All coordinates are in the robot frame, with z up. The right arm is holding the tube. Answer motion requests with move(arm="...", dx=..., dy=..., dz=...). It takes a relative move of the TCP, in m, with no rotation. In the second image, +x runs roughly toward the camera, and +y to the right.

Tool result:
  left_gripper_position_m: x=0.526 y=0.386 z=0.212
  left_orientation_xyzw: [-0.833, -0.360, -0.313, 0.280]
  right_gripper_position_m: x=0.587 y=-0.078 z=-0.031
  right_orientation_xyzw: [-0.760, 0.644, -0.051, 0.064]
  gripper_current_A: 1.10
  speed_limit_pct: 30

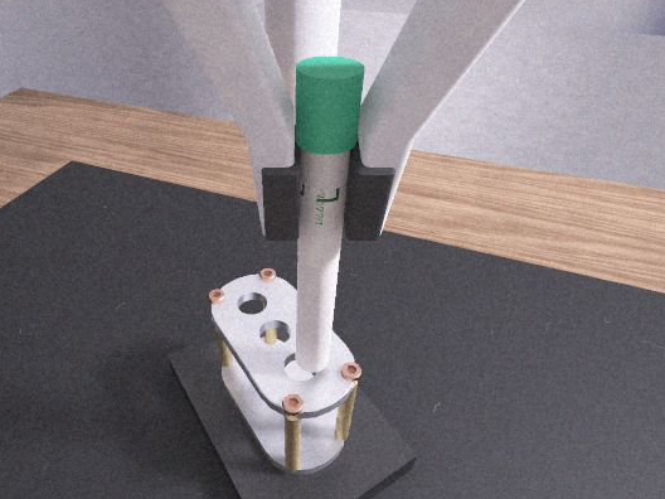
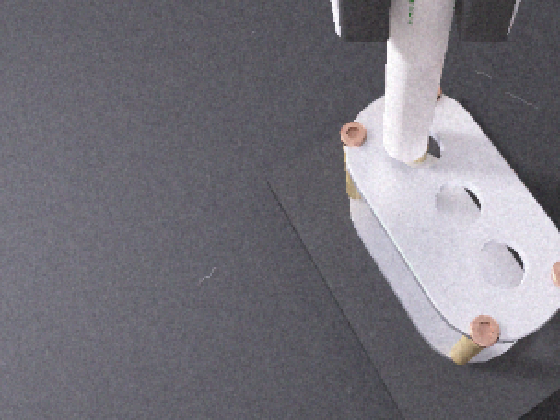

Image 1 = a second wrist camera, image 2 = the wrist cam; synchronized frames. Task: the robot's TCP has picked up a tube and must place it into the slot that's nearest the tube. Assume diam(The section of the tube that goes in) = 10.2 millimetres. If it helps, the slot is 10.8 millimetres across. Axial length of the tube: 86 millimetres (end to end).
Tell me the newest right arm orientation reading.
[-0.760, 0.644, -0.051, 0.064]
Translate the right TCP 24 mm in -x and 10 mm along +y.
move(arm="right", dx=-0.024, dy=0.010, dz=0.000)
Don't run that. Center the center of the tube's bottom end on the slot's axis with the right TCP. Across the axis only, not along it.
move(arm="right", dx=-0.001, dy=0.003, dz=0.000)
